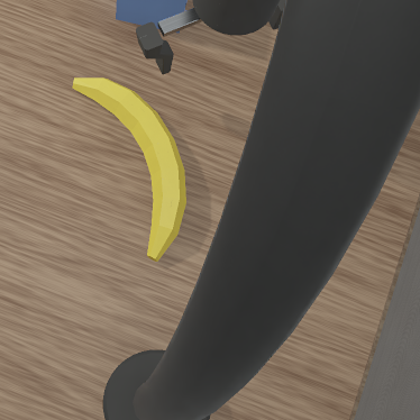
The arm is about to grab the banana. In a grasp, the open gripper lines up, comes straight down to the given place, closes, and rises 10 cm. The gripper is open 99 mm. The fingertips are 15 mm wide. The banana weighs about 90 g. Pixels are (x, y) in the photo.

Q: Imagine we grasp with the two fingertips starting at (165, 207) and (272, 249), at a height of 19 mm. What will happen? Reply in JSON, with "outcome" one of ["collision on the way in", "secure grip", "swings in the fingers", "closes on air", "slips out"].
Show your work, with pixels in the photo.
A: Way in: a finger hits the banana at (162, 195).
Answer: {"outcome": "collision on the way in"}
